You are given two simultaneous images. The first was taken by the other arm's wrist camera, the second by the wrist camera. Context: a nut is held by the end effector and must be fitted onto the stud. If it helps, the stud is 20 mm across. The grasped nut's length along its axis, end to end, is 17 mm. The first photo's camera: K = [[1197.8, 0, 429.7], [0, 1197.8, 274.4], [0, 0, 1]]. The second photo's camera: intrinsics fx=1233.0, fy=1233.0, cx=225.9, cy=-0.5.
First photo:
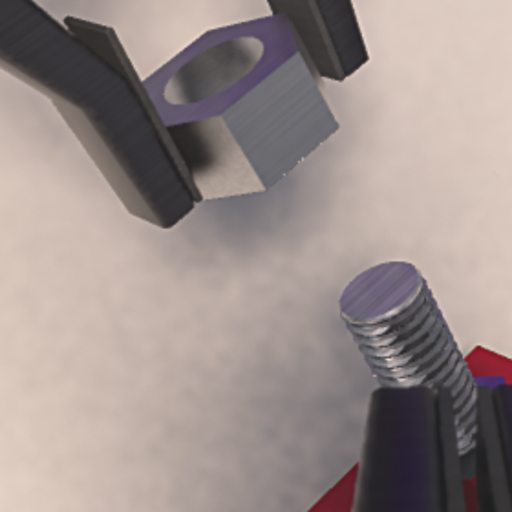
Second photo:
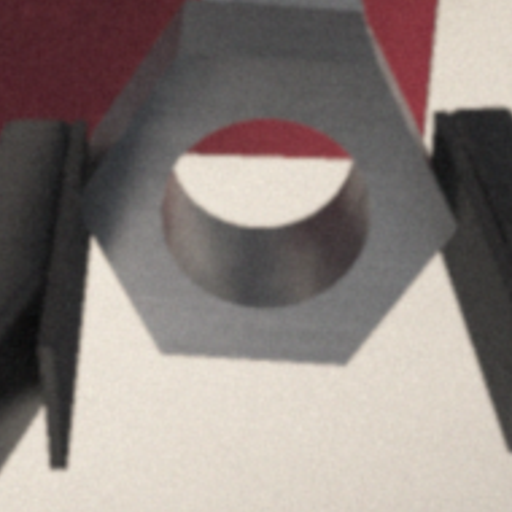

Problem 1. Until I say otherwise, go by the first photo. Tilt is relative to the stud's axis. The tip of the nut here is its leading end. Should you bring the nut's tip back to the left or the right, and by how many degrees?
The left, 2°
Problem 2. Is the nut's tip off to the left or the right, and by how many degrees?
The right, 2°
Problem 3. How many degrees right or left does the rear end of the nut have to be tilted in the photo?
2° right.
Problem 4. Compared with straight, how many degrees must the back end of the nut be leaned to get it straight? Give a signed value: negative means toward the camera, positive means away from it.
+2°
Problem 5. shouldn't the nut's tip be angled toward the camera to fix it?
yes
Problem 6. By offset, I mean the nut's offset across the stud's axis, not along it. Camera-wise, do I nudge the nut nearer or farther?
farther
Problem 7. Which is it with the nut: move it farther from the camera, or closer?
Move it farther from the camera, 3.2 mm.
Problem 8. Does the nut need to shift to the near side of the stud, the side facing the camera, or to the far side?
far
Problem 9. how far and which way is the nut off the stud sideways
7.6 mm left
